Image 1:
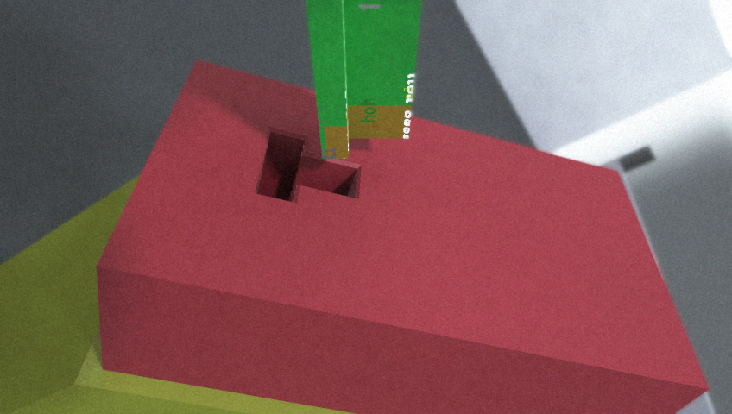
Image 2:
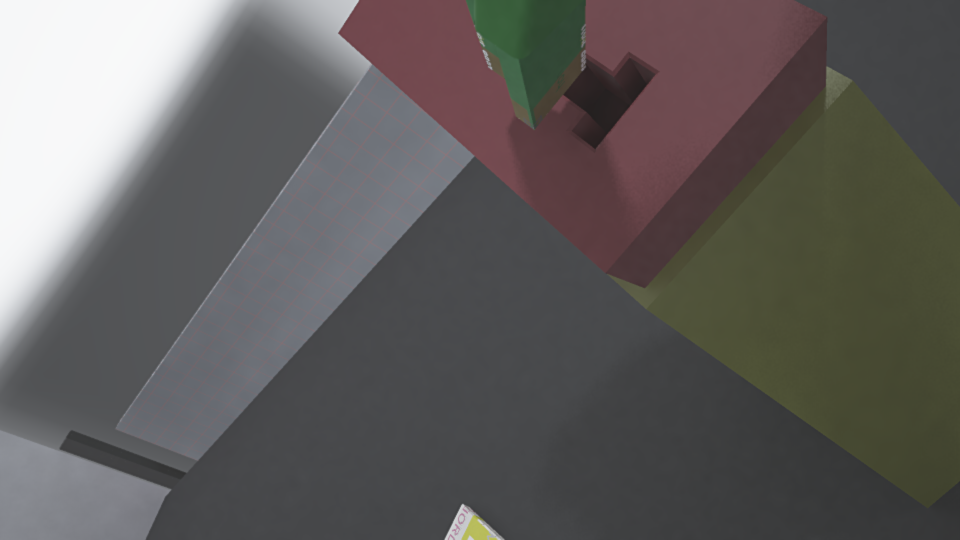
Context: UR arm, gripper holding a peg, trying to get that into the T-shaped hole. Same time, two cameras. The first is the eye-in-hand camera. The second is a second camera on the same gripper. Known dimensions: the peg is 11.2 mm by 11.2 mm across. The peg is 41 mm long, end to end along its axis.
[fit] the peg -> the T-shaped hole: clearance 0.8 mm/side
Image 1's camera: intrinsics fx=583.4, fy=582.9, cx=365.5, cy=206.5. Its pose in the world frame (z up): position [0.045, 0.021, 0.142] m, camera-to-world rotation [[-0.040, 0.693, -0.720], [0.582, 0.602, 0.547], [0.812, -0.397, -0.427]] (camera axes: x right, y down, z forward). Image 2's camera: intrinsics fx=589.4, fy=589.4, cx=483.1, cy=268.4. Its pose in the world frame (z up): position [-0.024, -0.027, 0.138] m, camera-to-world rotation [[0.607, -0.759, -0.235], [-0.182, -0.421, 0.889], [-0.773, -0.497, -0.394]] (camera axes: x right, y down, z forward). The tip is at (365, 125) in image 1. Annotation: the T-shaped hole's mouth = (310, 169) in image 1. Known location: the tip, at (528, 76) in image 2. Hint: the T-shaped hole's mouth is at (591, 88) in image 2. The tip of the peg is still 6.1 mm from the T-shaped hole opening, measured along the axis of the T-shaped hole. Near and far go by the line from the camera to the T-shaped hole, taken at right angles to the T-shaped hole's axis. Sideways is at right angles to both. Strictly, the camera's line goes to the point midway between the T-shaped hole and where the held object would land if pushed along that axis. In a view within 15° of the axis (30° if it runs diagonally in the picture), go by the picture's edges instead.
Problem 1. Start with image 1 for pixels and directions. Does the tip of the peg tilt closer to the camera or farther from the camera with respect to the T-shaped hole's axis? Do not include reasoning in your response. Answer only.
farther
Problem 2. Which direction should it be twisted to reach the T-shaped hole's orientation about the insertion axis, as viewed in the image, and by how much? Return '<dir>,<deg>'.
clockwise,4
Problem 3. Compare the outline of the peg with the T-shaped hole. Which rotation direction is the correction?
Clockwise
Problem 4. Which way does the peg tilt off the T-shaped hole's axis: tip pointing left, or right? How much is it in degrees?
right, 13°
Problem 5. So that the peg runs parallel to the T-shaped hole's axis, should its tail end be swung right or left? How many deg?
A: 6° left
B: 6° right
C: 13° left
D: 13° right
D
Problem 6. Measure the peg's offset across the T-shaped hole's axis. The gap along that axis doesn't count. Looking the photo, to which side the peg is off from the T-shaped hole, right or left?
Right
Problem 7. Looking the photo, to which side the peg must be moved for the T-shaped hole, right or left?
Left
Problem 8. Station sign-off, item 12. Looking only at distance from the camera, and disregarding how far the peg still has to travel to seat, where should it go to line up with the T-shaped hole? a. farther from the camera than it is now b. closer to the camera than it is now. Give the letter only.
b
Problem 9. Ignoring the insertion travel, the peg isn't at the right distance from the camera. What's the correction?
Bring it closer to the camera.
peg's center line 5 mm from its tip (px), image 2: (525, 59)
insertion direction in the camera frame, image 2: [0.49, 0.13, 0.86]
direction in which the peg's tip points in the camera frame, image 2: [0.16, 0.12, 0.98]
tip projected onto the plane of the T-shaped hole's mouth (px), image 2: (546, 93)
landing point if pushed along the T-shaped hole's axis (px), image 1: (354, 159)
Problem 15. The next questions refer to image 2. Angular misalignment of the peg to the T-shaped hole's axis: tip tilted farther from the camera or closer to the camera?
farther
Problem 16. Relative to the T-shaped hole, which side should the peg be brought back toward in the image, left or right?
Right
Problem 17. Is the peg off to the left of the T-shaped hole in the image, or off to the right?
It's off to the left.
